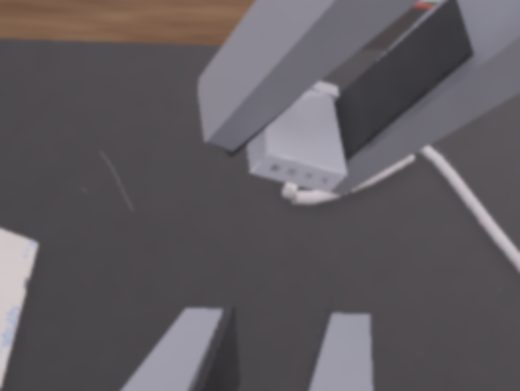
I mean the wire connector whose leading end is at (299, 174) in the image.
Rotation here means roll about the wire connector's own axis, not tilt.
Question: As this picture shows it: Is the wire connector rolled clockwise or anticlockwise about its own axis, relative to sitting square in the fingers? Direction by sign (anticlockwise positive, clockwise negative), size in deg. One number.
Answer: 9.4
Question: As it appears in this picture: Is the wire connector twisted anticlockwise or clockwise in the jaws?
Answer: anticlockwise
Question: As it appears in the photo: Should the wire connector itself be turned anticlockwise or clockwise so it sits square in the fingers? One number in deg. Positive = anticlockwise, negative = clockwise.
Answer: -9.4
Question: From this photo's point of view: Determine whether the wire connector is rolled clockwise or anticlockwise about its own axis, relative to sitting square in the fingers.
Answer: anticlockwise
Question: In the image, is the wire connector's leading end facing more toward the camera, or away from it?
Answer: toward
